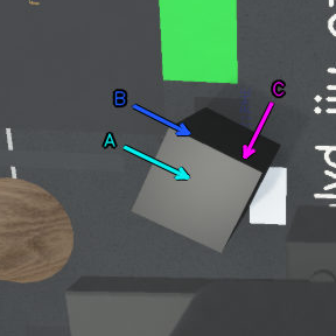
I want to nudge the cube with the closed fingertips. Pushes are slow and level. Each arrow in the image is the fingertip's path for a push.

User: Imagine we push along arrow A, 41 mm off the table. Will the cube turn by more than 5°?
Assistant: No.
